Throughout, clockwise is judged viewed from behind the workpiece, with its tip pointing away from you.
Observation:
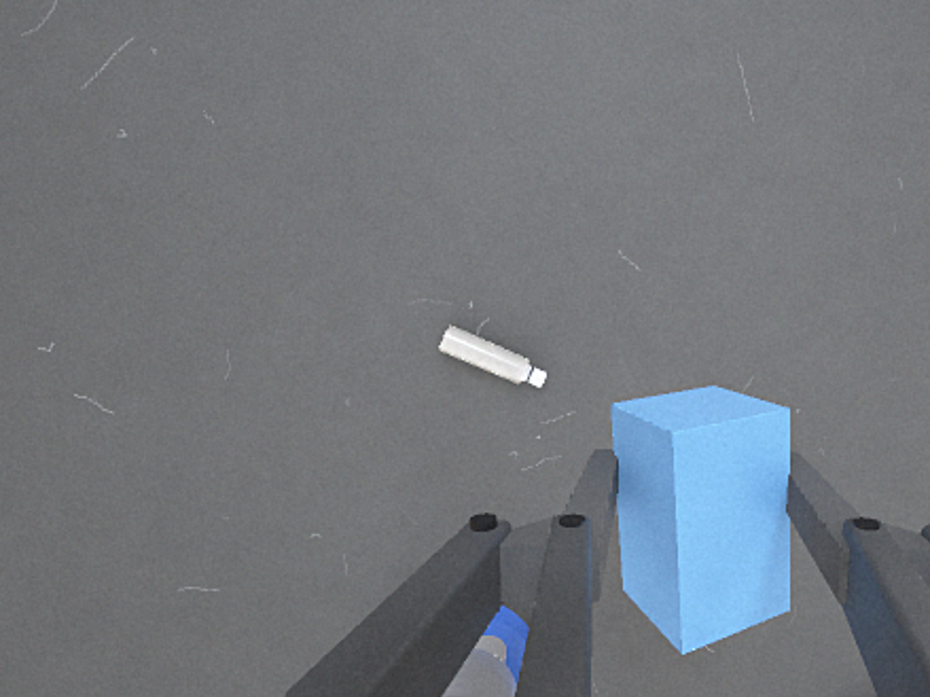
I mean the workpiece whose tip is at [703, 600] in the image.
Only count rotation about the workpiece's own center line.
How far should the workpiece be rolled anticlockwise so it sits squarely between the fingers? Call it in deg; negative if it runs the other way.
-28.1
